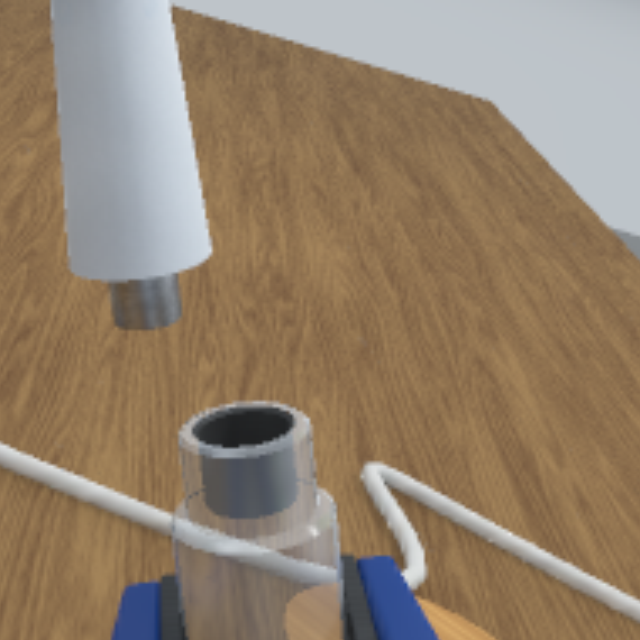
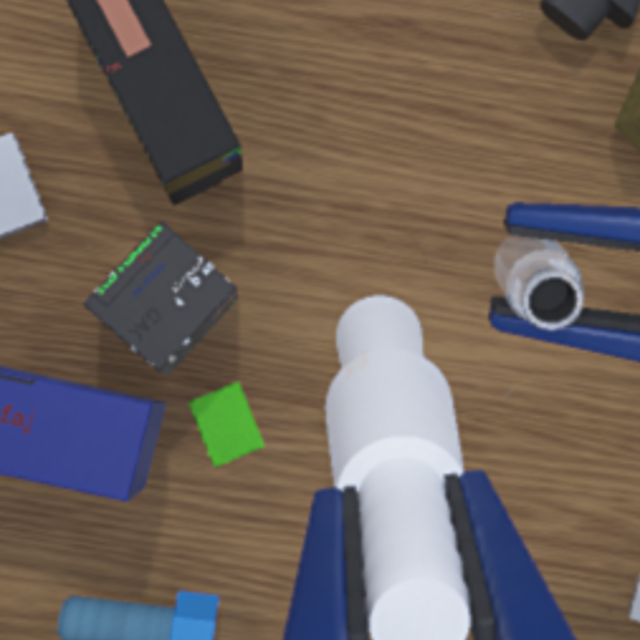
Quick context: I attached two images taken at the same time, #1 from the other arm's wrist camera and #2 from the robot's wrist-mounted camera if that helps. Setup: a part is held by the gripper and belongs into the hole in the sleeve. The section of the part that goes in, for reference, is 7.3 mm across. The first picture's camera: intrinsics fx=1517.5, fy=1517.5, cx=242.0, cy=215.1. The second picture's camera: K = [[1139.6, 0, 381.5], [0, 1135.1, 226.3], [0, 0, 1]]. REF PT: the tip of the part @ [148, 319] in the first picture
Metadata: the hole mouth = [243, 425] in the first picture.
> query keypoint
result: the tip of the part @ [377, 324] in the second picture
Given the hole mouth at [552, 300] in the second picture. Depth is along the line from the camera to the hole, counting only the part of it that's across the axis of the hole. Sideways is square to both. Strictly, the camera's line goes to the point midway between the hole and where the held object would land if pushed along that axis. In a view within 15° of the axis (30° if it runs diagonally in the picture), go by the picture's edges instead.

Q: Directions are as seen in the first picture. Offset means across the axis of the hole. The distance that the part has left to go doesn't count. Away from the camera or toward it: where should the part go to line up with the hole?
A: Toward it
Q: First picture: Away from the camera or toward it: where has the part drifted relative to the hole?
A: Away from it
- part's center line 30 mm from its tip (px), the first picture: [113, 31]
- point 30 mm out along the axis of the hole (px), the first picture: [206, 74]
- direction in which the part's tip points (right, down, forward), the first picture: [0.10, 0.96, 0.26]
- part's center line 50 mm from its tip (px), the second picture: [394, 444]
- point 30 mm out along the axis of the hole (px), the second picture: [591, 359]
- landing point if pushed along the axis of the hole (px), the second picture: [377, 324]
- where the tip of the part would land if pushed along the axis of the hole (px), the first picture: [148, 320]
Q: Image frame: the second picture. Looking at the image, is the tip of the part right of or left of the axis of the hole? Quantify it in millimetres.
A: left, 30.5 mm
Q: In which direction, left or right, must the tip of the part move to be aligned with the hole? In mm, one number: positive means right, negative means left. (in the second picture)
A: 30.5
